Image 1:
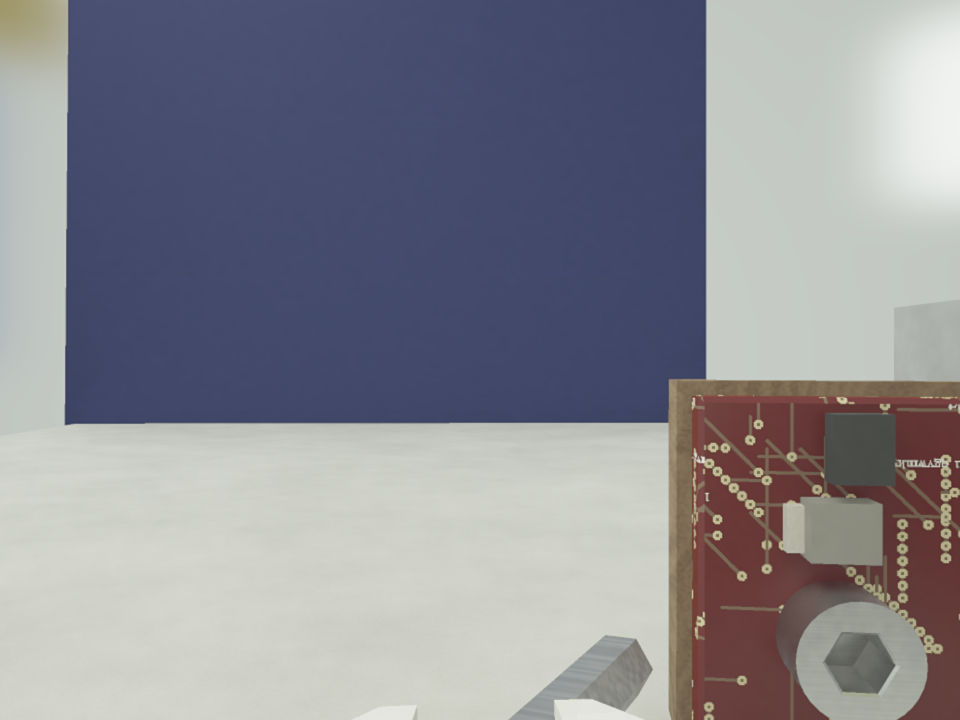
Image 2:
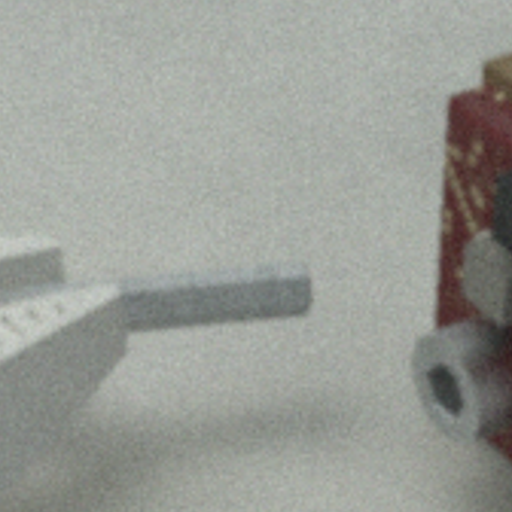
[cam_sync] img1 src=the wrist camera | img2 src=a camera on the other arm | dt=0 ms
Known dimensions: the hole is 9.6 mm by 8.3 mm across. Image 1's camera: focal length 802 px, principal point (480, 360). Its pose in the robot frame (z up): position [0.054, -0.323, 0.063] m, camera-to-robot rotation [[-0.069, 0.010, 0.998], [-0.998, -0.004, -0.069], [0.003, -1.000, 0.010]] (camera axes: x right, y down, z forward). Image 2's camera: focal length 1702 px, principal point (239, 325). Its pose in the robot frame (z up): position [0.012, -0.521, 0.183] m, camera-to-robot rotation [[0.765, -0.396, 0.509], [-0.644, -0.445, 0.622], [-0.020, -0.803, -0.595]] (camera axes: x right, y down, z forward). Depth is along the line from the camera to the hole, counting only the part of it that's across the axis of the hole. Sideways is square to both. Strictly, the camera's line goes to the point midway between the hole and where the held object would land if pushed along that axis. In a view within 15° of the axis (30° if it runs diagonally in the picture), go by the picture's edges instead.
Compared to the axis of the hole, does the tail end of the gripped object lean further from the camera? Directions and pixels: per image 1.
No
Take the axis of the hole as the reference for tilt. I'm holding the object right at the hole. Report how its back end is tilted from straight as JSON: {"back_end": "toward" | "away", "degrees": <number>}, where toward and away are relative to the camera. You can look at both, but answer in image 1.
{"back_end": "toward", "degrees": 11}
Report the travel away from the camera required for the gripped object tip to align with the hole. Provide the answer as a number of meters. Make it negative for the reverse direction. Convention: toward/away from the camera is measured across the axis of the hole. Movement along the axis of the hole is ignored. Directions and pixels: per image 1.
0.016
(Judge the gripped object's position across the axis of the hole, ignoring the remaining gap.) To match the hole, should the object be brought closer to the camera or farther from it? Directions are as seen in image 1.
Farther
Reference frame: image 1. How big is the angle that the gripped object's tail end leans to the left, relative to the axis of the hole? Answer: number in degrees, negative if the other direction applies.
17
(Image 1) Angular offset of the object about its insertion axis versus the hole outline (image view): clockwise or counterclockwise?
counterclockwise
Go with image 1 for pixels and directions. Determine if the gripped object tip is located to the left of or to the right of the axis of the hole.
Left
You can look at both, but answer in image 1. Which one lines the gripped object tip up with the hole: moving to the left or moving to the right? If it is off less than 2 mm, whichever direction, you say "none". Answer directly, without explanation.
Right
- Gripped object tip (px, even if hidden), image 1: (622, 663)
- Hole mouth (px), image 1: (861, 664)
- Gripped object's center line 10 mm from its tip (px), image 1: (599, 687)
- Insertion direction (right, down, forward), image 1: [0.12, 0.01, 0.99]
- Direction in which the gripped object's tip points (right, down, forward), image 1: [0.46, 0.02, 0.89]
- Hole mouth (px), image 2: (444, 390)
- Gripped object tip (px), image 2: (307, 288)
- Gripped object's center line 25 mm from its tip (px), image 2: (157, 302)
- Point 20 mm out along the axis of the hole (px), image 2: (332, 433)
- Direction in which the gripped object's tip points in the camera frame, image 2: [0.99, -0.10, 0.12]
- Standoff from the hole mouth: 0.004 m
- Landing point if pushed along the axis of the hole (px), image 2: (329, 281)
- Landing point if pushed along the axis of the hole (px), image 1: (621, 653)
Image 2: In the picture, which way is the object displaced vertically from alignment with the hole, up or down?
Up
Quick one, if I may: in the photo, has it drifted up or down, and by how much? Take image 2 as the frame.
Up, 22 mm
